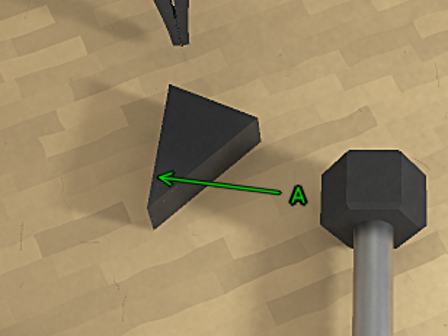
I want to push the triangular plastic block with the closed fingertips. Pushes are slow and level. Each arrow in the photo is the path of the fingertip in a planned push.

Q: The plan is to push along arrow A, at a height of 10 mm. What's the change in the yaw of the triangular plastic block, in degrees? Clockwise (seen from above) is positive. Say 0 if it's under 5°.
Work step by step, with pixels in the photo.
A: The push goes from (279, 192) to (159, 177).
In the photo, it goes mostly left.
The center of mass is at (194, 147). Projected to the push's height, it's at (195, 151).
The push's line passes below the center of mass.
Pushing left, below the center of mass, turns it clockwise.
Answer: 35
